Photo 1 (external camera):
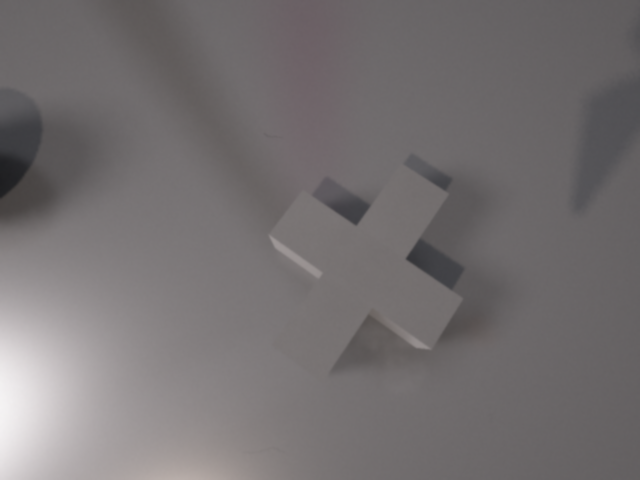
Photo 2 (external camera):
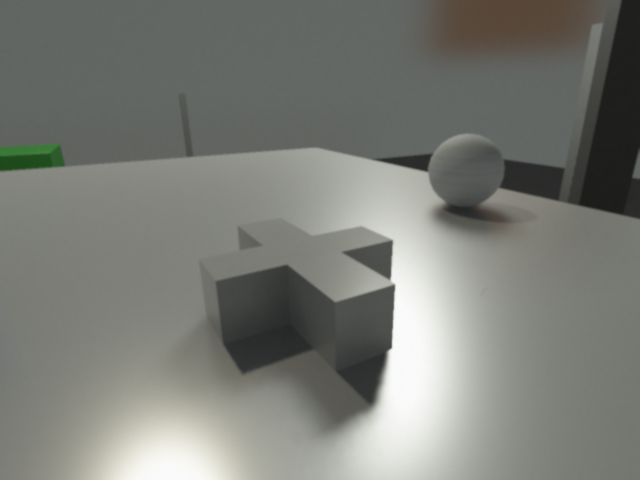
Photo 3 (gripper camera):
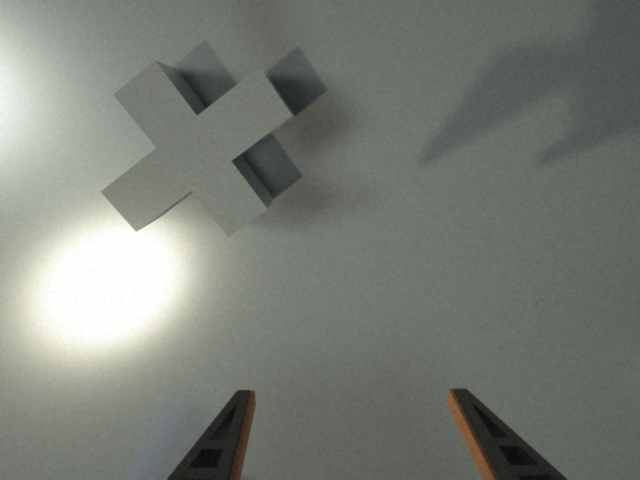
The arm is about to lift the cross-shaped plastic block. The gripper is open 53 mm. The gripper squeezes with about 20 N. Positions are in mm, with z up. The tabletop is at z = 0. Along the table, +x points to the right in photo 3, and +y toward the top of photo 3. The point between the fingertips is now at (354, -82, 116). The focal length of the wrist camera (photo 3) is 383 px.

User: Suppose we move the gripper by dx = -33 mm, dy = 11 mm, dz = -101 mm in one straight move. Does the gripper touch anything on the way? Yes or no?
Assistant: No

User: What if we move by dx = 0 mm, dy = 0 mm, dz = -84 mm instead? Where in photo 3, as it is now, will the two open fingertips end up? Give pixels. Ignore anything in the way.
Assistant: (281, 279) and (390, 278)

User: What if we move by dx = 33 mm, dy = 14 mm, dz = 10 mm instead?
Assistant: (383, 374) and (601, 373)

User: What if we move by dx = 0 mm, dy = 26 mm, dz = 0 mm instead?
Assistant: (250, 311) and (457, 310)

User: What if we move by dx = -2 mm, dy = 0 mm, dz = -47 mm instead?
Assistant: (267, 315) and (402, 314)

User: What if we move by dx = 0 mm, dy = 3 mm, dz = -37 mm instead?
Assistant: (270, 321) and (414, 320)
